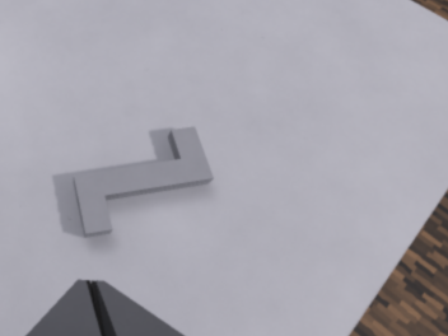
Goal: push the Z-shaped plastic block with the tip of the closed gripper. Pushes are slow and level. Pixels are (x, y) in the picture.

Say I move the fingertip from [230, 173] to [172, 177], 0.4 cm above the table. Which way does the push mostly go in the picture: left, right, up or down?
left

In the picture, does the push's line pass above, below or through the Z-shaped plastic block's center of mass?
Through it

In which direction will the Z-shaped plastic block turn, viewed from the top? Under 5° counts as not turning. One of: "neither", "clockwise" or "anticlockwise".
neither
